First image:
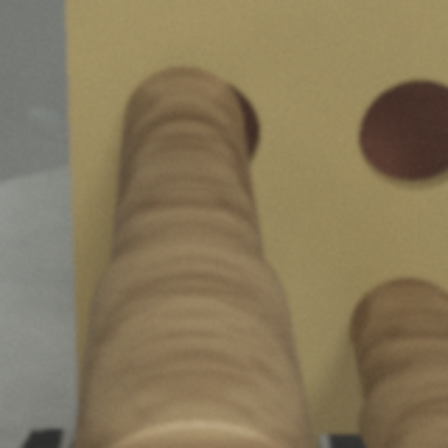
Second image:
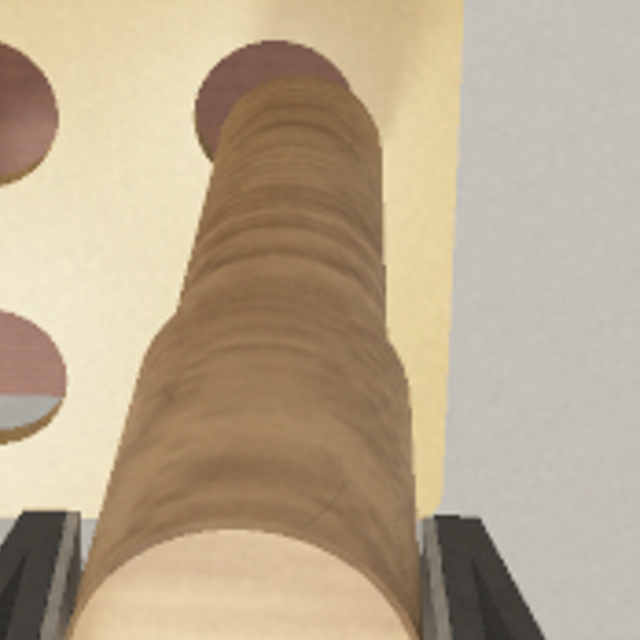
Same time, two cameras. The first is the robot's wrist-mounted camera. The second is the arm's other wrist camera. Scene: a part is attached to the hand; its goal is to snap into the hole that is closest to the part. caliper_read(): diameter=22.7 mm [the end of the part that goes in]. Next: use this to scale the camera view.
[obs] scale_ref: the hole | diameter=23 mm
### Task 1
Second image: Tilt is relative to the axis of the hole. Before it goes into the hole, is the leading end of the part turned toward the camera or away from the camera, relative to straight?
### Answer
away
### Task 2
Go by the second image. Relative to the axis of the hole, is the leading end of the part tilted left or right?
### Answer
Right
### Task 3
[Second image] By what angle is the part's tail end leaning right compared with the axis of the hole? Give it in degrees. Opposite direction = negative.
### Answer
-3
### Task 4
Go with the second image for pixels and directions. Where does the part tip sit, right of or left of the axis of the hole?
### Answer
Right
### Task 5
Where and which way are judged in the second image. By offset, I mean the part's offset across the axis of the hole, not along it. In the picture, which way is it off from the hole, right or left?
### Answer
right
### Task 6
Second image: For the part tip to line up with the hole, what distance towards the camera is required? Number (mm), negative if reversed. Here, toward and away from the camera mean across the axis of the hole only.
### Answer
3.7
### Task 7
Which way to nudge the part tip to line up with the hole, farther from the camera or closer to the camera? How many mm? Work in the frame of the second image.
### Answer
Closer, 3.7 mm
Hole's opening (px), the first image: x=201, y=133
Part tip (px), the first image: x=182, y=122
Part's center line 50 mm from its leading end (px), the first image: x=186, y=249
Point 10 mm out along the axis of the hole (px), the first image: x=200, y=152
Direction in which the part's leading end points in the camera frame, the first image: [-0.02, -0.33, 0.94]
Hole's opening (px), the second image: x=275, y=117
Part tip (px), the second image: x=300, y=152
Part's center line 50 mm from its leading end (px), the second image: x=282, y=316
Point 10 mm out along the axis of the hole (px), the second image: x=274, y=145
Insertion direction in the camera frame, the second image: [0.02, -0.29, 0.96]
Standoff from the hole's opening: 3.9 mm
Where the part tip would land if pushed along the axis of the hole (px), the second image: x=299, y=142
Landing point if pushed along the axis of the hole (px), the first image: x=183, y=115
